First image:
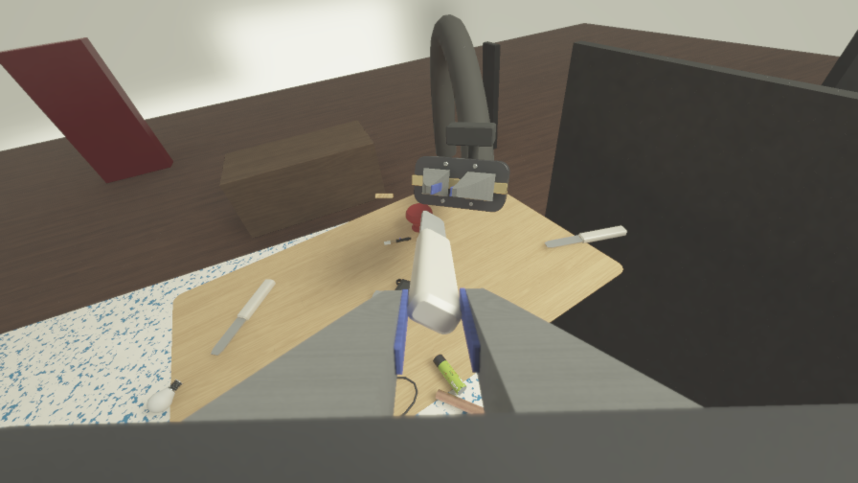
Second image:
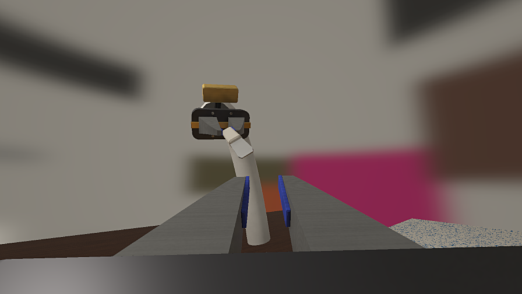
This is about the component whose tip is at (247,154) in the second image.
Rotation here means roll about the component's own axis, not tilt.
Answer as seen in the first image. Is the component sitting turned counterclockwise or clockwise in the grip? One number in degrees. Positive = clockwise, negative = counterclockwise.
+30

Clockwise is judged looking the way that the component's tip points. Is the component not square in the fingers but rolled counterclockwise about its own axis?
No

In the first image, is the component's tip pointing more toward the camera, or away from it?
Away

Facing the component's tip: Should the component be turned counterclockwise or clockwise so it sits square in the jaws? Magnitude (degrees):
Clockwise, 30°
